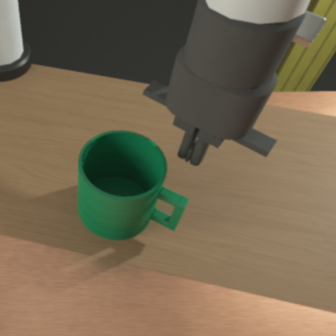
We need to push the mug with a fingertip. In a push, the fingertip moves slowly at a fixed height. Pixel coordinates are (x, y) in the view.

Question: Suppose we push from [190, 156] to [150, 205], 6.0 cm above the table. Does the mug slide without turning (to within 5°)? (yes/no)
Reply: no
